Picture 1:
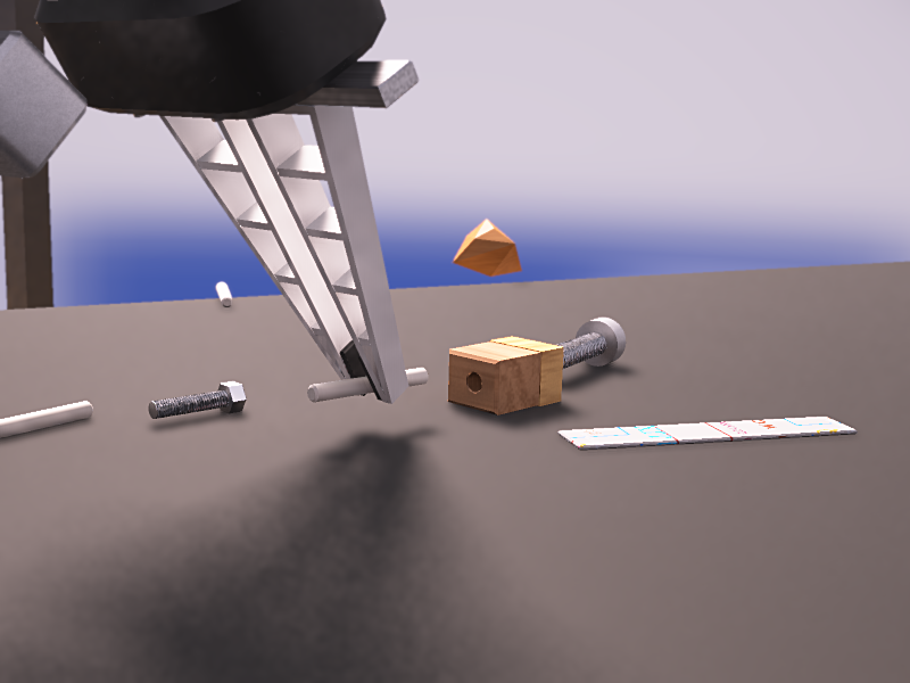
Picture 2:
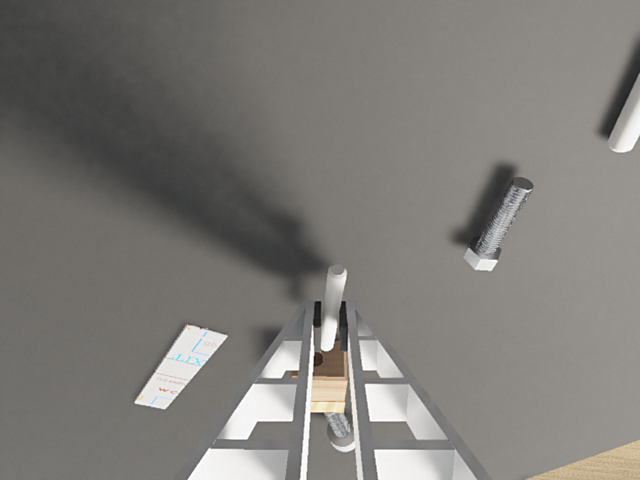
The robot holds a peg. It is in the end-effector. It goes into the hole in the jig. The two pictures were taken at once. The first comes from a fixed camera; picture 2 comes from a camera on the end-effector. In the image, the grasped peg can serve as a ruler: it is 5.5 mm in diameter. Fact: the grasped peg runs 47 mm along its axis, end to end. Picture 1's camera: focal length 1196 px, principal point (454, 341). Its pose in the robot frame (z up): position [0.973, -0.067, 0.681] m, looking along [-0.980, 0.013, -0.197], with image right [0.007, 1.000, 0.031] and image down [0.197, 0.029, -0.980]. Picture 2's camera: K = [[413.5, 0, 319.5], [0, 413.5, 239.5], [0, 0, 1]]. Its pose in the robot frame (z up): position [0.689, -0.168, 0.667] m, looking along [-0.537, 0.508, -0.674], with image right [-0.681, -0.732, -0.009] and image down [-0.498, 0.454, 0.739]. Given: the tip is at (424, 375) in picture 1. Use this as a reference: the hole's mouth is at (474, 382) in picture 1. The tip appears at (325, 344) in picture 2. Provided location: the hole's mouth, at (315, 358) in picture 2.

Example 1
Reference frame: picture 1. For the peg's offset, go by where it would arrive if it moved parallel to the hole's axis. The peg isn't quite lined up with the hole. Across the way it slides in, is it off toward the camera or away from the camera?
away

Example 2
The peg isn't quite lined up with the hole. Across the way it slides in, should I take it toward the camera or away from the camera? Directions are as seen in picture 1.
toward

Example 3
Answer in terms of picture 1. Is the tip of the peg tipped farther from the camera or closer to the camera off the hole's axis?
Closer

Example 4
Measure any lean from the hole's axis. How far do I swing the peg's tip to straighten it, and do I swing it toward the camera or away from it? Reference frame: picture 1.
2°, away from the camera

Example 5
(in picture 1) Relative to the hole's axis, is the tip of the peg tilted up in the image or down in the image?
Down

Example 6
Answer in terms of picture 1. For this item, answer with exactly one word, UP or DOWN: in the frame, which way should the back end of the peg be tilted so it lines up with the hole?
DOWN
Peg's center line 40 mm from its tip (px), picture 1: (329, 390)
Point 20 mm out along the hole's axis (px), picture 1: (433, 391)
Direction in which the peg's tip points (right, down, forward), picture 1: [0.72, -0.10, 0.69]
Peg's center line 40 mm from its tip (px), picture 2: (335, 283)
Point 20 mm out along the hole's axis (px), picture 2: (315, 334)
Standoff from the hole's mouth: 0.0206 m
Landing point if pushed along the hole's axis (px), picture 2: (324, 368)
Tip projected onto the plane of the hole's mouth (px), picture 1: (466, 367)

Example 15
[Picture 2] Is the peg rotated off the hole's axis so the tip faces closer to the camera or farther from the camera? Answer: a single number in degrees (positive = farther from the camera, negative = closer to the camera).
1

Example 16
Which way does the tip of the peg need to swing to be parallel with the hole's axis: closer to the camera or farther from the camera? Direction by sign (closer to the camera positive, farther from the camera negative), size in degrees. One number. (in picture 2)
1
